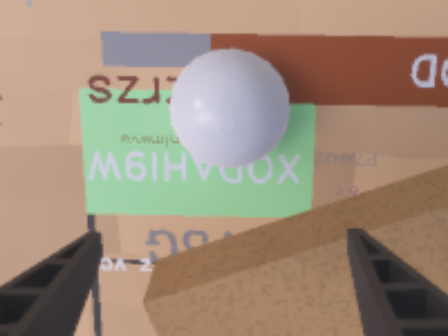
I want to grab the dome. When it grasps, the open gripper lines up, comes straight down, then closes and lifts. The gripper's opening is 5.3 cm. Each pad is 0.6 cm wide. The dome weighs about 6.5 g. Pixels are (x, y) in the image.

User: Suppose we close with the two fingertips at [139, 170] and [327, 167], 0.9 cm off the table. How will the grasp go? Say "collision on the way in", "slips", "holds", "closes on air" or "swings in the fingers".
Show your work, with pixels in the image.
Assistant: Way in: clear.
The fingers overlap it by 0.3 cm from their tips.
They meet a corner or a slope.
That's too steep for friction to hold.
Answer: slips
